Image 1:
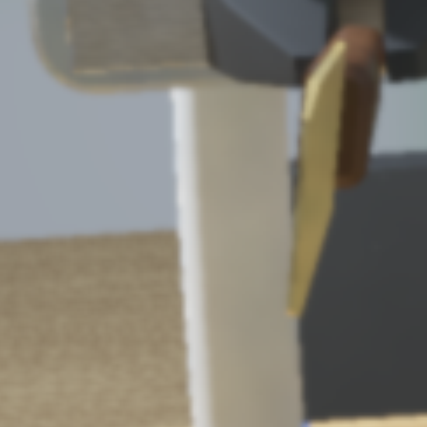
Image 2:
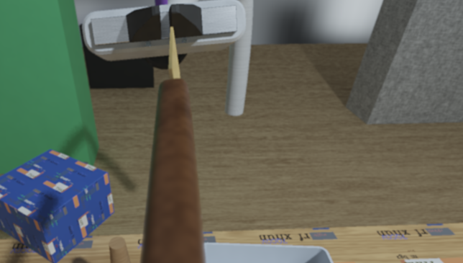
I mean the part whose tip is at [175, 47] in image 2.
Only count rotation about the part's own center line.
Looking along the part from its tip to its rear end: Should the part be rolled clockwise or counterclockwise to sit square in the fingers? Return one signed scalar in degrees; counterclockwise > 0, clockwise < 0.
9

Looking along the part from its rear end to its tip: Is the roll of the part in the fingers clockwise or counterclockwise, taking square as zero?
counterclockwise

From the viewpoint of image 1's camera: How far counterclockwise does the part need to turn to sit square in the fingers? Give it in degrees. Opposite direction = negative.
9

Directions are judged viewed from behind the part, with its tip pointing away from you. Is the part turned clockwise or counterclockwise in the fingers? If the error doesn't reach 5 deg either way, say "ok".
counterclockwise
